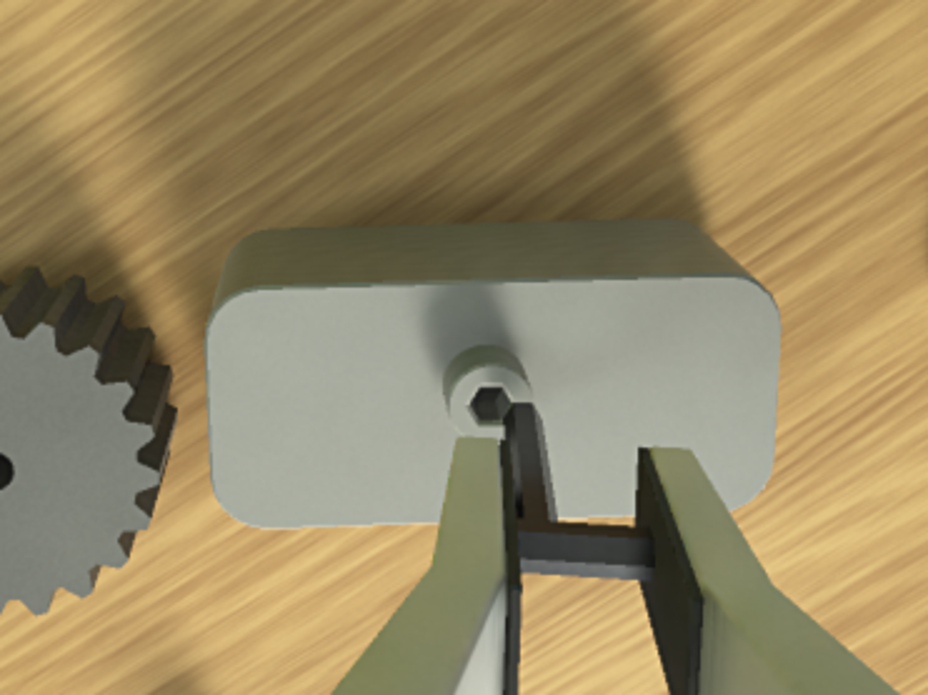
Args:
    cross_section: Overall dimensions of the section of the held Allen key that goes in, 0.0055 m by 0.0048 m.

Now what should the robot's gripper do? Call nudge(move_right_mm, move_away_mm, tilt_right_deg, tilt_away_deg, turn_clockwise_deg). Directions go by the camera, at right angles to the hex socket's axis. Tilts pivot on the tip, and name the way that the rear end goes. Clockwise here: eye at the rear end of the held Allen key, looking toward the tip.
nudge(-3.6, -2.0, 6, 6, -2)
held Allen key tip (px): (522, 418)
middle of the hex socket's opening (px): (491, 405)
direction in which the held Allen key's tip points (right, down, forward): [0.09, -0.12, 0.99]
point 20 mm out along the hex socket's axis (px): (513, 477)
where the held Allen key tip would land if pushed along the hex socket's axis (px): (519, 409)
